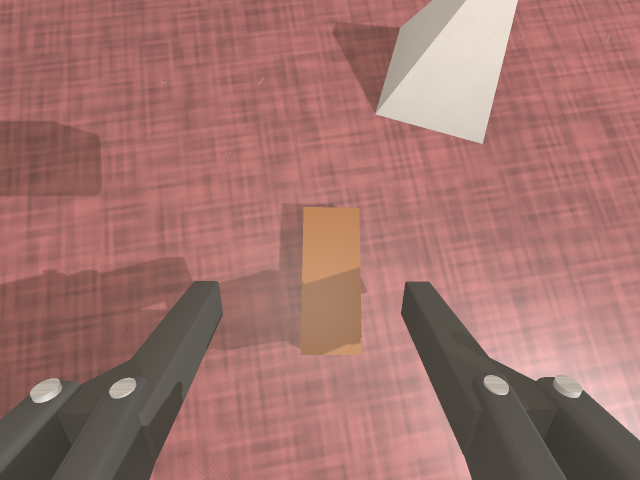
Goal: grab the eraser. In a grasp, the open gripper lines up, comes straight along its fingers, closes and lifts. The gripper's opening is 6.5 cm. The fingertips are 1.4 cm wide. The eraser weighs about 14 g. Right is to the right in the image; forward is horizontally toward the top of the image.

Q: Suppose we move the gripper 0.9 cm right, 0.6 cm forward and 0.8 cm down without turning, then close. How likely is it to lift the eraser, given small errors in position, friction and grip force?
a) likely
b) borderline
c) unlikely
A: c

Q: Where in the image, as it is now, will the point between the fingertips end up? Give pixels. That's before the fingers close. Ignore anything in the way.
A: (336, 282)
